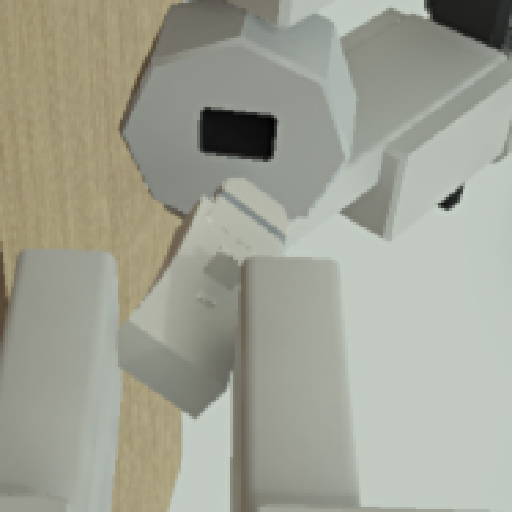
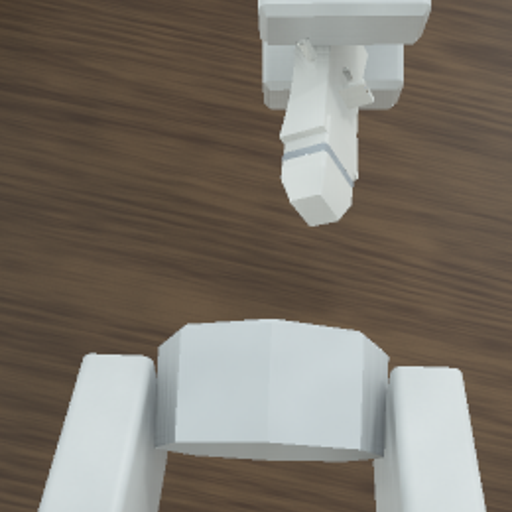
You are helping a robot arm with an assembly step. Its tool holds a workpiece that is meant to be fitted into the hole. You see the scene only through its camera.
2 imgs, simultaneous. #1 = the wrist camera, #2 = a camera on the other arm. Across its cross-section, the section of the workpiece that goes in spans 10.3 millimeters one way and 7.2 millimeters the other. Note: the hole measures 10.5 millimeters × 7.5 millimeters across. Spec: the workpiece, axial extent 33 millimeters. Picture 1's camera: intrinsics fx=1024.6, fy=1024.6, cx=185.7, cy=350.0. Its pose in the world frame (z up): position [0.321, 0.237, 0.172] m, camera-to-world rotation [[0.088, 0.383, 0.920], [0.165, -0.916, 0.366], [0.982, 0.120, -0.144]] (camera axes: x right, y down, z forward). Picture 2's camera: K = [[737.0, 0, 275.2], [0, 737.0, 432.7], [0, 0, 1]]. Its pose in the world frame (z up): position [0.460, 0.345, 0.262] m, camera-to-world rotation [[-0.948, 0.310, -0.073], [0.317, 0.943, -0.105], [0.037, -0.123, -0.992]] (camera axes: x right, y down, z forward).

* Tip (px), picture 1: [253, 203]
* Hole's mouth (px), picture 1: [237, 134]
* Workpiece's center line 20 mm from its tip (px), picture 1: [202, 298]
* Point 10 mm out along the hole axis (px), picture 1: [227, 176]
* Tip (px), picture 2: [314, 211]
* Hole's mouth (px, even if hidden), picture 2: [286, 346]
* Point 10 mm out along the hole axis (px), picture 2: [289, 281]
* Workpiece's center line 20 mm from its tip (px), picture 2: [325, 98]
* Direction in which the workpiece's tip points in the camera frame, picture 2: [-0.10, 0.95, -0.28]
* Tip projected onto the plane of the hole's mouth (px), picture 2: [310, 340]
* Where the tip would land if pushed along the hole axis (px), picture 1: [269, 118]
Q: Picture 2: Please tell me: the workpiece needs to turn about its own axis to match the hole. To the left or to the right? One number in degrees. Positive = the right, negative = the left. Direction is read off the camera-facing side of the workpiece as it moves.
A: 29
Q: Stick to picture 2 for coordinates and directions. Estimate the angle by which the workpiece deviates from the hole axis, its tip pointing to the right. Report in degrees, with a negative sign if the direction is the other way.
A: -3
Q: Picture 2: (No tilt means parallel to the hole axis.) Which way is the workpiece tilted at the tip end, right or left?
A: Left
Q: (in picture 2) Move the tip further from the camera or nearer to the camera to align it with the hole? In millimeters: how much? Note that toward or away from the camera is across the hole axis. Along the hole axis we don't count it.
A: 4.4 mm further
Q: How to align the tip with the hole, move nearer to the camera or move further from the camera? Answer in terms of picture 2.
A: Further
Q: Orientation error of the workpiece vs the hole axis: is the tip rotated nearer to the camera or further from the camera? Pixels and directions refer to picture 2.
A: Nearer
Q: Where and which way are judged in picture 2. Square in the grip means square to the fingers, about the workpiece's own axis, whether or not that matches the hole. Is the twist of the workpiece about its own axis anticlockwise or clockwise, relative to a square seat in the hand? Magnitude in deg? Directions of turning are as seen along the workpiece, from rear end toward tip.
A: 30° clockwise
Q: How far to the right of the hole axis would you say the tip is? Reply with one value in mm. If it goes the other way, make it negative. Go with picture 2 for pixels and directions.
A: 3.4
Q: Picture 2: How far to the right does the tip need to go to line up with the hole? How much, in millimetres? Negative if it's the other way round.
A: -3.4
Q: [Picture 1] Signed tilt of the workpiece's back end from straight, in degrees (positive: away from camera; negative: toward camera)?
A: -2°
